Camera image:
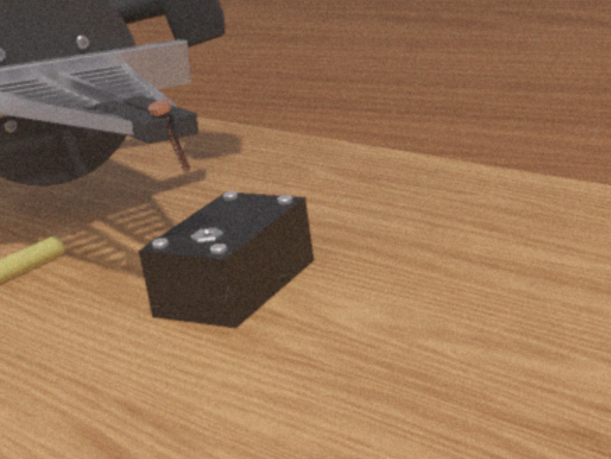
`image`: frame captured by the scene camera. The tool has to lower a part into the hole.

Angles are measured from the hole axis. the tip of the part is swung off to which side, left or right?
right

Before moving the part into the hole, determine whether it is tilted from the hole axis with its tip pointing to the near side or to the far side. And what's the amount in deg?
7° to the far side

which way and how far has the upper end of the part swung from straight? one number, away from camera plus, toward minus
-7°
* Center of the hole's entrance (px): [207, 233]
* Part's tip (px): [187, 170]
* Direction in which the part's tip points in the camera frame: [0.29, 0.78, 0.56]
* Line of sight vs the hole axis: 69°
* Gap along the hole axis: 23.3 mm
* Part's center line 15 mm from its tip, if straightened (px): [179, 126]
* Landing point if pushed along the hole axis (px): [199, 234]
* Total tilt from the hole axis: 14°
